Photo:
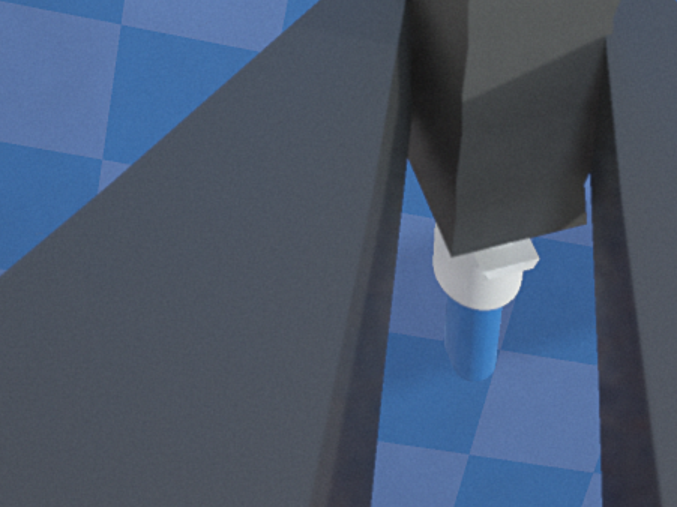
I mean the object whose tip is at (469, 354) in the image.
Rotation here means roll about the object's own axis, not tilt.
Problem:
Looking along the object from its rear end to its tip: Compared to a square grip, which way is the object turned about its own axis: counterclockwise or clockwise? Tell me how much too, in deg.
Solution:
counterclockwise, 22°
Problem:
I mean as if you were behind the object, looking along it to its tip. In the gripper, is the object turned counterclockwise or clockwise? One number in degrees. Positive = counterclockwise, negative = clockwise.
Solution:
22
